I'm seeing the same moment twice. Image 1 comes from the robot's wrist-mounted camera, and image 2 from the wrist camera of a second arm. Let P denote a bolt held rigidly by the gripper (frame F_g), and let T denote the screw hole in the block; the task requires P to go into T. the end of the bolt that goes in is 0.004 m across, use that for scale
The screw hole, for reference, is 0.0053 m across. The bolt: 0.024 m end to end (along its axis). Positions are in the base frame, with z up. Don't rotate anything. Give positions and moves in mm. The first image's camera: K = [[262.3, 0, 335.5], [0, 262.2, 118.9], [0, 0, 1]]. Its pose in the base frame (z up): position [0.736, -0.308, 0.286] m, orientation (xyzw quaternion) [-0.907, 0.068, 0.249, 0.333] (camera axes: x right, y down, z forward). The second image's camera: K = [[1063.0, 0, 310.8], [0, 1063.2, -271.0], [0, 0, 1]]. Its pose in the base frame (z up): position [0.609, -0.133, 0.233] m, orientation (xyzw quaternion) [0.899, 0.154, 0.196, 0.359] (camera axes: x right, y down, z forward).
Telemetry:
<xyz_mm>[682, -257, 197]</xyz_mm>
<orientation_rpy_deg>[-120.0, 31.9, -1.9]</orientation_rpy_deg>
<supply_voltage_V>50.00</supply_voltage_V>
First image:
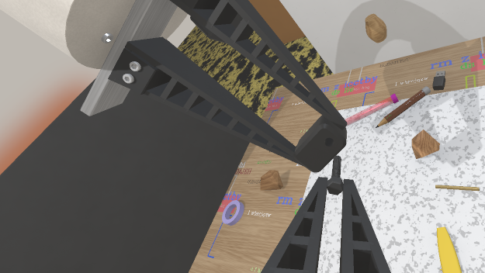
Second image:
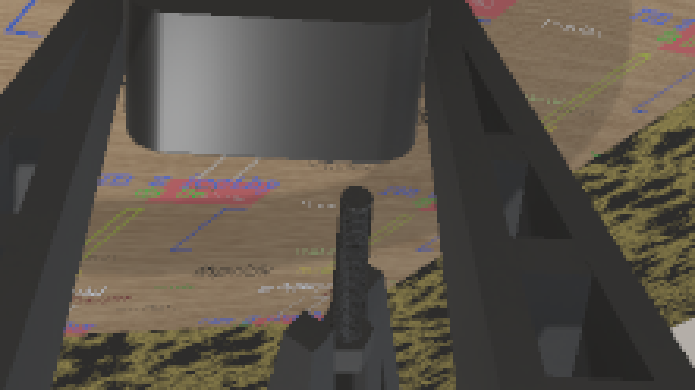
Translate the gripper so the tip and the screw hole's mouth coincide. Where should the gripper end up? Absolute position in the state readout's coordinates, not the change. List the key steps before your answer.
Now at [682, -257, 197]
Move by [-8, 15, -4]
x: 682 - 8 = 674
y: -257 + 15 = -242
z: 197 - 4 = 193
Answer: [674, -242, 193]
